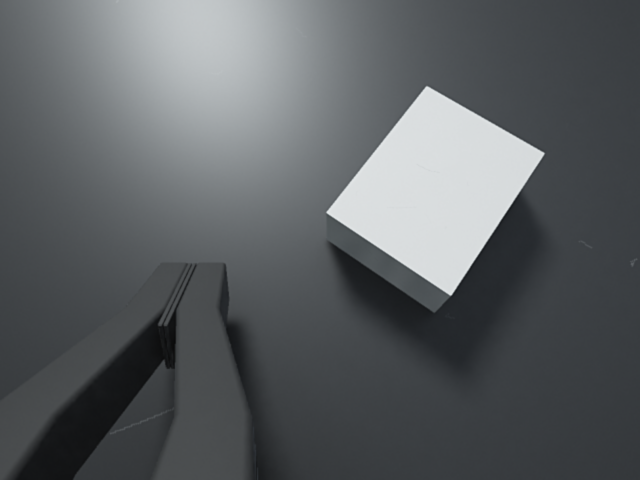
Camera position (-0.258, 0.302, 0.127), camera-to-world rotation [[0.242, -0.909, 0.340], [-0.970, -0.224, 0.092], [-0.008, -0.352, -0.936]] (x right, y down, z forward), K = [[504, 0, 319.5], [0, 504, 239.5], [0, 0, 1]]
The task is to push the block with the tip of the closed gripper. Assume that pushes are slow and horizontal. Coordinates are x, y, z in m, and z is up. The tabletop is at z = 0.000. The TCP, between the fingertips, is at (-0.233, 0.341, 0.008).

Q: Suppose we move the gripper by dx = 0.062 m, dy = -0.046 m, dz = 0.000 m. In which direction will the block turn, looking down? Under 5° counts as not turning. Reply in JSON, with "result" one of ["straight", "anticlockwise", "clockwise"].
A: {"result": "clockwise"}

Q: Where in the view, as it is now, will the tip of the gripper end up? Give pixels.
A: (426, 111)

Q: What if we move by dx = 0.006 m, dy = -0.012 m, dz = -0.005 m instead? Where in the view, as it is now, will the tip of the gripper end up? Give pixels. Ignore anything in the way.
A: (252, 275)

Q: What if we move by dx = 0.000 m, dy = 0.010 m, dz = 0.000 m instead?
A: (155, 272)

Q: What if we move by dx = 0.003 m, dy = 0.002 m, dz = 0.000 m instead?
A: (192, 269)
